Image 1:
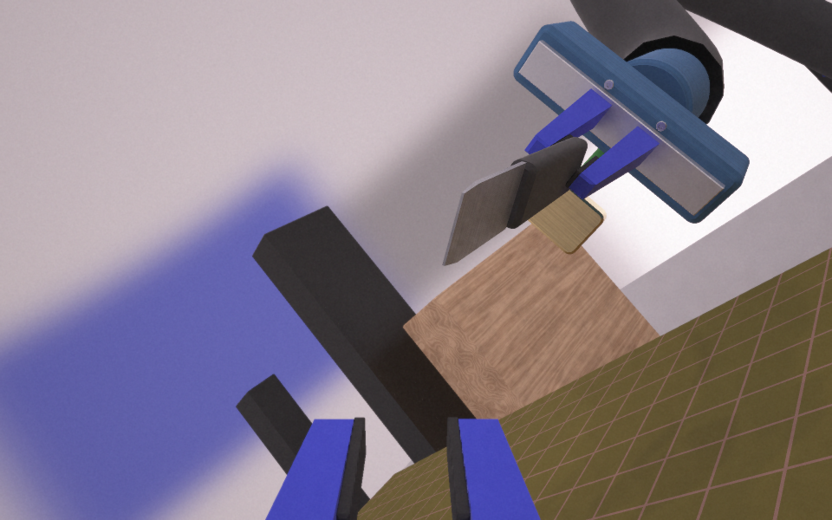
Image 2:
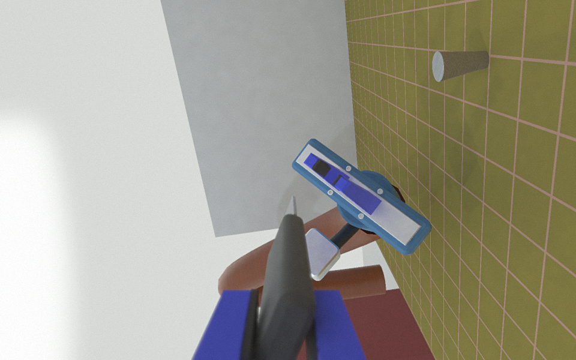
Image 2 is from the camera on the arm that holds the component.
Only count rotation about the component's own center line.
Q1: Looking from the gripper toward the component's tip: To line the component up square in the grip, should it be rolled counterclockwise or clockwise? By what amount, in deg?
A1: 21° counterclockwise

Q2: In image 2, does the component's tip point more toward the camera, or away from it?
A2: Away
